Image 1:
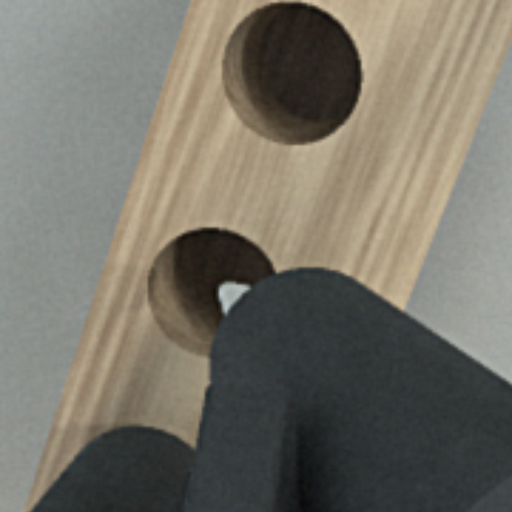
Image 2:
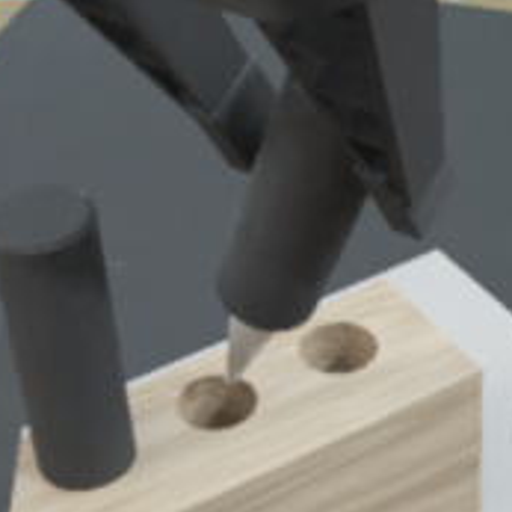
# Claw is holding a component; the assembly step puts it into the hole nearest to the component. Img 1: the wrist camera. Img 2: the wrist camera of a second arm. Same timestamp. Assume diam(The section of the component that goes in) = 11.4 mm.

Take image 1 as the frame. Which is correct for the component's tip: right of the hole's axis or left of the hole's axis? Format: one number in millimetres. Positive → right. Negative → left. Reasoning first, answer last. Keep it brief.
Leading end at x=228, y=292, hole at x=214, y=294
Gap along the axis ≈ 6.0 mm
Pushed straight in, it lands at x=237, y=281
Its miss has a component of 23.9 px right
Scale that way ≈ 8.61 px/mm
Offset = 23.9 / 8.61 = 2.8 mm
Final answer: 2.8

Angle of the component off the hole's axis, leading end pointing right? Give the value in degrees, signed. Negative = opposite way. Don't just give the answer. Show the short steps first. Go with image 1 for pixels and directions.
Leading end at x=228, y=292
50 mm back along its center line: x=379, y=430
If it were straight, that would be at x=121, y=431
The difference has a component of 249.1 px right
At about 12.68 px/mm, that's 249.1 / 12.68 = 19.6 mm
Its tail end leans asin(19.6 / 50) = 23° that way, so its leading end points left
Final answer: -23

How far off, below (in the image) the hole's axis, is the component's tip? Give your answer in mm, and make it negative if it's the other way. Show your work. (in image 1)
Leading end at x=228, y=292, hole at x=214, y=294
Gap along the axis ≈ 6.0 mm
Pushed straight in, it lands at x=237, y=281
Its miss has a component of 12.8 px up in the image
Scale that way ≈ 8.46 px/mm
Offset = 12.8 / 8.46 = 1.5 mm
Final answer: -1.5

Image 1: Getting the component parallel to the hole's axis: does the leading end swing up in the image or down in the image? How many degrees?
2° down
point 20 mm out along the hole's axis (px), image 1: x=179, y=336
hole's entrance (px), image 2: x=216, y=401
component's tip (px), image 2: x=230, y=378
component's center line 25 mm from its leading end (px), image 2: x=261, y=302
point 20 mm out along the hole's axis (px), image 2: x=206, y=319
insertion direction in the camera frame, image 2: [0.06, 0.75, 0.65]
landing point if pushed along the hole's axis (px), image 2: x=233, y=402
